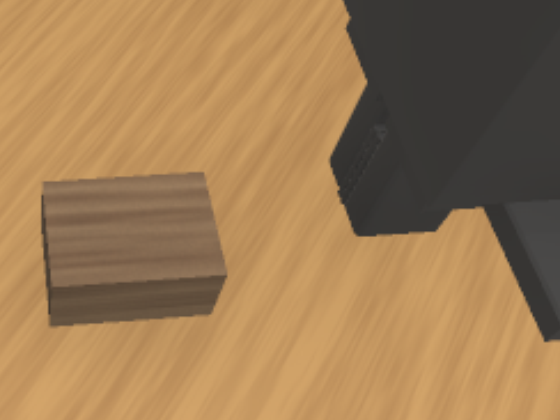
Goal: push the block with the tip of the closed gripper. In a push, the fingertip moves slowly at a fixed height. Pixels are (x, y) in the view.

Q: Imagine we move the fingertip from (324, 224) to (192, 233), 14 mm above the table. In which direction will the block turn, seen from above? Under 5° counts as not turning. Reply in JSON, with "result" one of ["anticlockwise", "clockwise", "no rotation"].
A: {"result": "no rotation"}

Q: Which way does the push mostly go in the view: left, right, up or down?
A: left
